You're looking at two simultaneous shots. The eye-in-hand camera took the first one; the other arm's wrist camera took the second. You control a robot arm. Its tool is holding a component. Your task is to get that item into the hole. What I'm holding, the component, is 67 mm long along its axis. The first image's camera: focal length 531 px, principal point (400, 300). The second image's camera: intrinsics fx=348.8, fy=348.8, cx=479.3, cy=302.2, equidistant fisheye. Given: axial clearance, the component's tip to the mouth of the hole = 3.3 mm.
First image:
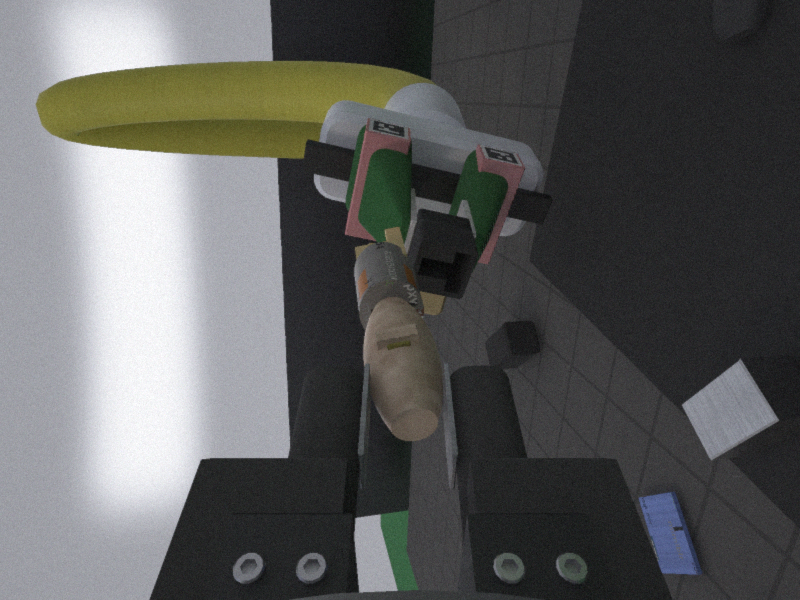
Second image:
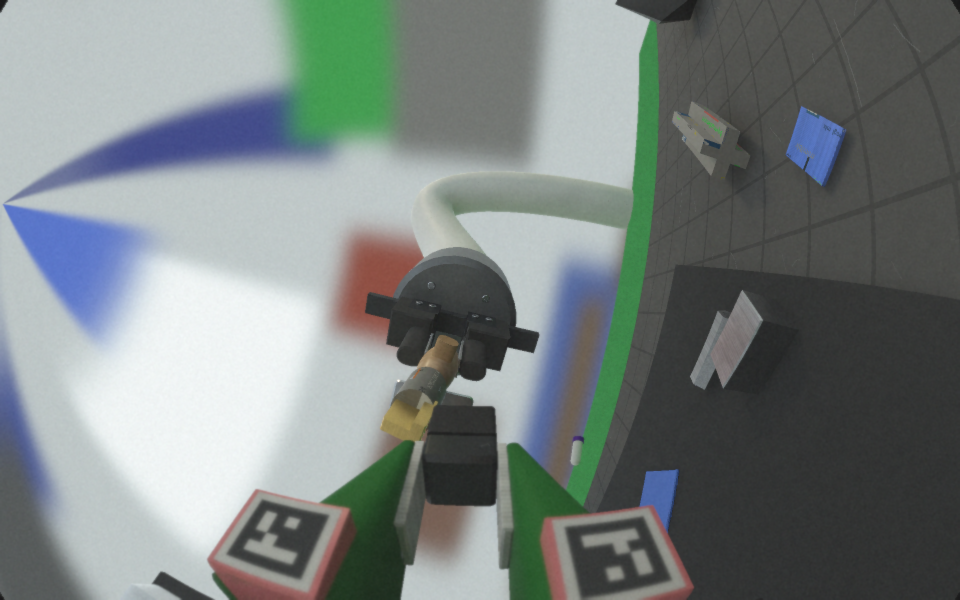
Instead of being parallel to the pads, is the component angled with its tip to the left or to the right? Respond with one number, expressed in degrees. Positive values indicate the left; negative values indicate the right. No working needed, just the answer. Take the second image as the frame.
8
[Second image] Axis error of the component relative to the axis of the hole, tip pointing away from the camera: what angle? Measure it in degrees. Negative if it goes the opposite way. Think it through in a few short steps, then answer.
Tip at (400, 432)
50 mm back along its center line: (438, 367)
If it were straight, that would be at (423, 367)
The difference has a component of 3.8 px nearer to the camera
At about 1.99 px/mm, that's 3.8 / 1.99 = 1.9 mm
Its tail end leans asin(1.9 / 50) = 2° that way, so its tip points further from the camera
Answer: 2
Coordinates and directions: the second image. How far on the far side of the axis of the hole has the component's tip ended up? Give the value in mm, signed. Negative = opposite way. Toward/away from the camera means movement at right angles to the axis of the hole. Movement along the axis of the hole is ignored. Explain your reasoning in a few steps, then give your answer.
Tip at (400, 432), hole at (464, 430)
Gap along the axis ≈ 3.3 mm
Pushed straight in, it lands at (398, 438)
Its miss has a component of 22.9 px further from the camera
Scale that way ≈ 2.52 px/mm
Offset = 22.9 / 2.52 = 9.1 mm
Answer: 9.1
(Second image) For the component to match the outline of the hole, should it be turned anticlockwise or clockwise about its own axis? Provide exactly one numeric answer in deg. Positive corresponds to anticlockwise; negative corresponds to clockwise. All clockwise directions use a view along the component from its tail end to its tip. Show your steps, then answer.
Across its tip, its midline runs from (382, 424) to (418, 441)
Matched to the hole, that would run from (381, 429) to (419, 435)
So it's rolled about 22° anticlockwise
Answer: -22
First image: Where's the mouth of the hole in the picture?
(442, 270)
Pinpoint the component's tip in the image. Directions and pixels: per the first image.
(379, 250)
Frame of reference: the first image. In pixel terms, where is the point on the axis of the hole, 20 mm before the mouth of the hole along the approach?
(447, 307)
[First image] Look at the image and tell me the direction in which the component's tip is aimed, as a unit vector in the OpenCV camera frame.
[-0.14, -0.59, 0.80]
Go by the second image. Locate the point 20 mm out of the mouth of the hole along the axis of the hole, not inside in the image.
(467, 397)
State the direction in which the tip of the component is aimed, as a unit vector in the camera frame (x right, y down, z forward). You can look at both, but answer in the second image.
[-0.14, 0.26, -0.96]
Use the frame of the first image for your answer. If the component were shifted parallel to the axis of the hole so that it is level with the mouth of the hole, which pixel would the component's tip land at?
(379, 244)
